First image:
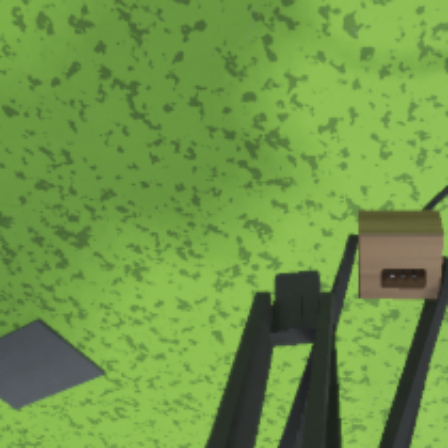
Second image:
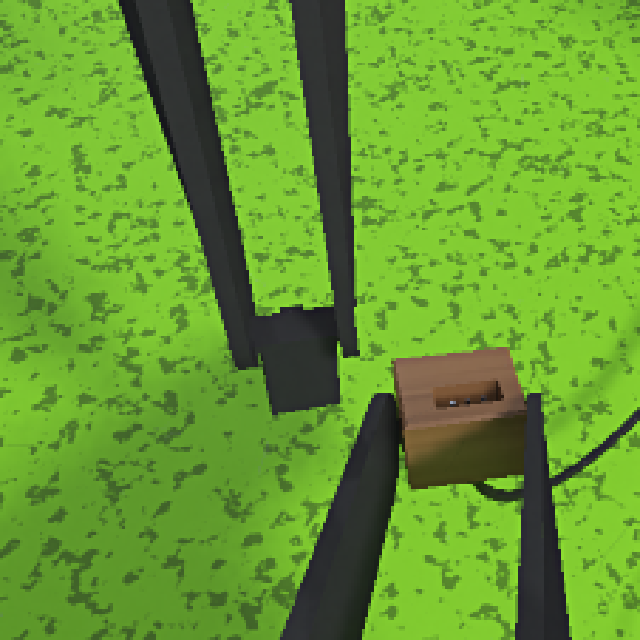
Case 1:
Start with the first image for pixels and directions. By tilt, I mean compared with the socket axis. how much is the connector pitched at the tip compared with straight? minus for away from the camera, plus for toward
+18°
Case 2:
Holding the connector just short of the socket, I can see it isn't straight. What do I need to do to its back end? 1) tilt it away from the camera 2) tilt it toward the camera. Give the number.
2
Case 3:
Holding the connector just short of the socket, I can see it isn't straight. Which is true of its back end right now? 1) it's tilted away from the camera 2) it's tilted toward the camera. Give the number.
1
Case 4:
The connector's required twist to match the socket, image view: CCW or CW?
CW
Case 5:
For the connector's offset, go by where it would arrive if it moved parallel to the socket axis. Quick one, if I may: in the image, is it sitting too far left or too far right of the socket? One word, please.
left
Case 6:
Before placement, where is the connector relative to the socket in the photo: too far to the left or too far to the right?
It's too far to the left.
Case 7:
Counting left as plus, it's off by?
29 mm
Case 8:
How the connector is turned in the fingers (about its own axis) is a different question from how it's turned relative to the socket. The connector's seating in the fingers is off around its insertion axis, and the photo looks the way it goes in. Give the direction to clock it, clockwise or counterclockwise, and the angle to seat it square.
clockwise, 6°
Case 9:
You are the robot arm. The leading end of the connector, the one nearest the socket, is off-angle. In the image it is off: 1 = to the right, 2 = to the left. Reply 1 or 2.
2
